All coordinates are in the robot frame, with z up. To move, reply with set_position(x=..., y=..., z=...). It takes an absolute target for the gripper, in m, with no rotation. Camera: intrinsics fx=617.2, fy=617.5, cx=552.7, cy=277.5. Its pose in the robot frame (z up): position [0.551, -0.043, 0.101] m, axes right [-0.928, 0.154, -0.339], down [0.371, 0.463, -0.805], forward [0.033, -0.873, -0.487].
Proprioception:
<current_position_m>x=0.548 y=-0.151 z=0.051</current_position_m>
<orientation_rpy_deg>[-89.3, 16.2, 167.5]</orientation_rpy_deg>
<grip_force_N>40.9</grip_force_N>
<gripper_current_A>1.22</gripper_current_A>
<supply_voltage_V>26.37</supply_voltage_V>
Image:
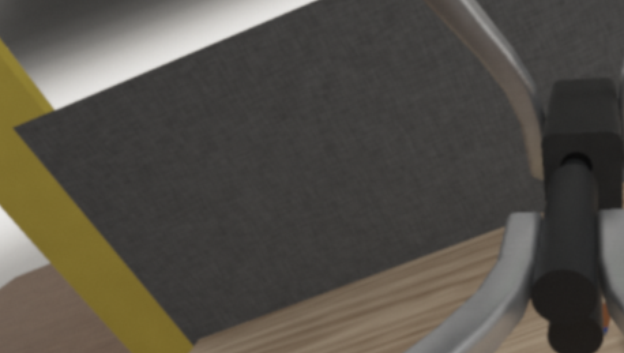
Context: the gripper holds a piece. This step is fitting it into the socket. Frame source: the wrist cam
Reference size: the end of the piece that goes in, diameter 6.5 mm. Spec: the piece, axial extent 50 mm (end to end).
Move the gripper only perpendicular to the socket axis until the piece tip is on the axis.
set_position(x=0.548, y=-0.151, z=0.051)
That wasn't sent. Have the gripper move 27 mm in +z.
set_position(x=0.548, y=-0.151, z=0.078)
